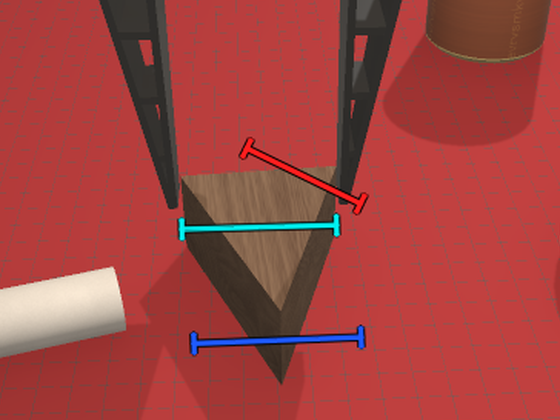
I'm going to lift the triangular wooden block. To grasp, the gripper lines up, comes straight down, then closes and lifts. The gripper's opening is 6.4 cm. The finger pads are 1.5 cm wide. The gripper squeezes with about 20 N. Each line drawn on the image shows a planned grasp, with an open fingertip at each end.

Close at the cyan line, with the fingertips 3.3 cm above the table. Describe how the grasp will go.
It's held firmly, and lifts cleanly.
